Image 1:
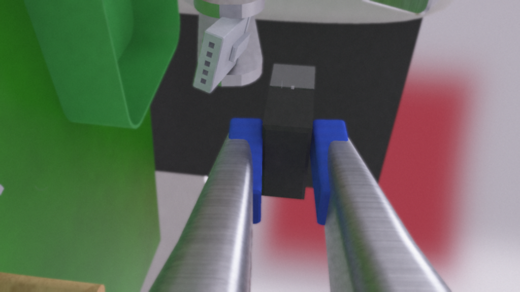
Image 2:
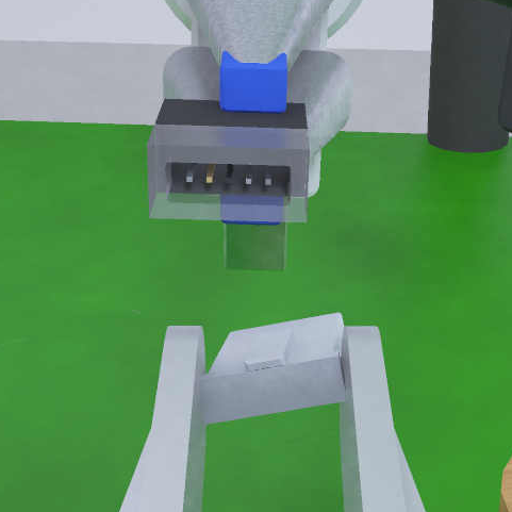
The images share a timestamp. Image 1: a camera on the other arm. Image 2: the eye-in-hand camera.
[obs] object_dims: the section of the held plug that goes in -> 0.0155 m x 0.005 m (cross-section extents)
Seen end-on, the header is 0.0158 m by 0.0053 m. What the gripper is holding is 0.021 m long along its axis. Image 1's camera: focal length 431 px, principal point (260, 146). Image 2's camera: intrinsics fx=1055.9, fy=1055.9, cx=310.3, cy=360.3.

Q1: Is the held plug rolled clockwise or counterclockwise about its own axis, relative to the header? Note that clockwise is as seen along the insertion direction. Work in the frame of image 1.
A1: Counterclockwise
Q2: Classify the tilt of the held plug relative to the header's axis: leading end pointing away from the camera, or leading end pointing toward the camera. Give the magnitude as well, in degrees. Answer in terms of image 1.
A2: Toward, 4°
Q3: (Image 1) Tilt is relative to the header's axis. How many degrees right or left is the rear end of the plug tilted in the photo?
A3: 11° right.
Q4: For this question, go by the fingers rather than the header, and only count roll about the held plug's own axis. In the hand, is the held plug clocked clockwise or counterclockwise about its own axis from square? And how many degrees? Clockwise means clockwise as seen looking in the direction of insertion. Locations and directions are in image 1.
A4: Counterclockwise, 12°
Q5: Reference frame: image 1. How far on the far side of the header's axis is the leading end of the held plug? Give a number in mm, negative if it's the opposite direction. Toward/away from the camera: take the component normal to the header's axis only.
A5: -3.5
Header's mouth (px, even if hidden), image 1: (291, 100)
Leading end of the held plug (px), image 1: (207, 63)
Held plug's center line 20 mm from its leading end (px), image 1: (234, 36)
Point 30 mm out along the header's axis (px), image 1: (298, 44)
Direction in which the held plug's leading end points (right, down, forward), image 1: [-0.28, 0.53, -0.80]
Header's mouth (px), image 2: (228, 184)
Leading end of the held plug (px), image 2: (288, 339)
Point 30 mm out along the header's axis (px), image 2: (217, 277)
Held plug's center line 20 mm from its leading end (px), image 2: (271, 387)
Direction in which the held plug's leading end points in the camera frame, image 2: [0.08, -0.30, 0.95]
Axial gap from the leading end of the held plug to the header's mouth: 1.1 mm
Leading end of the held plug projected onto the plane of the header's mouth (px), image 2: (288, 335)
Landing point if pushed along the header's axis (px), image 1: (206, 65)
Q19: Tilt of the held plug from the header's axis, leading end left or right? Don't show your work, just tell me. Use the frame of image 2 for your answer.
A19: Right
